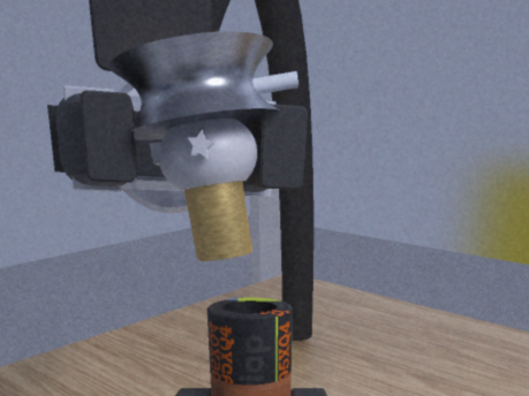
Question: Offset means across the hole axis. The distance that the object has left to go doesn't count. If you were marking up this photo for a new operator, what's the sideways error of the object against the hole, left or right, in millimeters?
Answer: Left, 5.7 mm

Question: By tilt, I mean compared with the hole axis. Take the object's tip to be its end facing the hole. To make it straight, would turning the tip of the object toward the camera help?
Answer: No

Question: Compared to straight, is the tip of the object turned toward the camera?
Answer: Yes

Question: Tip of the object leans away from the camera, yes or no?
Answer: No

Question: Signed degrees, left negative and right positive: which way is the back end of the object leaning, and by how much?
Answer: -8°
